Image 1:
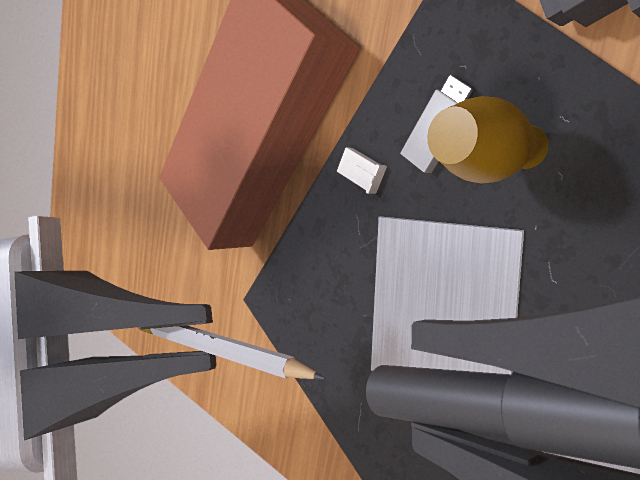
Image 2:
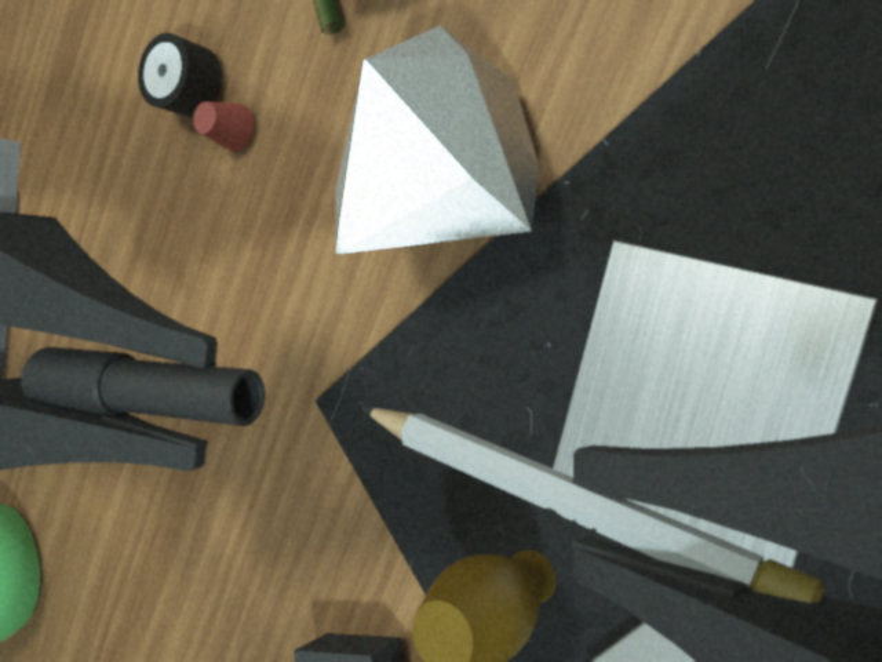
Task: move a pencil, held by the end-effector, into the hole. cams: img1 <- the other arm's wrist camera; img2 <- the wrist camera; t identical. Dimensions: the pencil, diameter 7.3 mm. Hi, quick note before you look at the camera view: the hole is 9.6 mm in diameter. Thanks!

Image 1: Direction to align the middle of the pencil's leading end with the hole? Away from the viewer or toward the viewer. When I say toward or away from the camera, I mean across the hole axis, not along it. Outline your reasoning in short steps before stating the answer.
Image 1: leading end at (324, 378), hole at (382, 390)
Image 2: leading end at (362, 407), hole at (248, 397)
Let g be the gap along the axis, d the offset away from image 1's camera, and s the offset downward in image 1
s ≈ -1.4 mm
In image 1 it looks 17.7 mm out along the axis: 0.73 g - 0.68 d = 17.7
In image 2 it looks 24.2 mm out along the axis: 0.78 g + 0.56 d - 0.27 s = 24.2
Solving: g = 27.8 mm, d = 3.8 mm
=> toward

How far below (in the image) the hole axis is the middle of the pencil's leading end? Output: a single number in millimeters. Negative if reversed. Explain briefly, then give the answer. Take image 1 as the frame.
Leading end at (324, 378), hole at (382, 390)
Gap along the axis ≈ 27.8 mm
Pushed straight in, it lands at (392, 386)
Its miss has a component of 5.3 px toward the top of the picture
Scale that way ≈ 3.89 px/mm
Offset = 5.3 / 3.89 = 1.4 mm
=> -1.4

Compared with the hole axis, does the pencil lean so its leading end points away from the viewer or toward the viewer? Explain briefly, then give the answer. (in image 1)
Leading end at (324, 378)
50 mm back along its center line: (215, 344)
If it were straight, that would be at (236, 368)
The difference has a component of 27.6 px toward the viewer
At about 2.36 px/mm, that's 27.6 / 2.36 = 11.7 mm
Its back end leans asin(11.7 / 50) = 14° that way, so its leading end points away from the viewer
=> away
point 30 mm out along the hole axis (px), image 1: (309, 381)
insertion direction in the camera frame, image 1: [0.65, -0.11, -0.75]
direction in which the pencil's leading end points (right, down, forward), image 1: [0.78, 0.09, -0.62]
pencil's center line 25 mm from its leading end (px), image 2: (454, 447)
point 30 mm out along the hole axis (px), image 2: (361, 409)
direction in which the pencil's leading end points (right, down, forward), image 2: [-0.78, -0.26, 0.56]
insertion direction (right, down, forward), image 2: [-0.90, -0.05, 0.42]
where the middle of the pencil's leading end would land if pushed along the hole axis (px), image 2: (259, 397)

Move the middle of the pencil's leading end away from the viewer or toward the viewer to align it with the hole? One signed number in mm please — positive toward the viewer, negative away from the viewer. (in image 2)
4.0

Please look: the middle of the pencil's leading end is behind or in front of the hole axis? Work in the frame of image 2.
behind
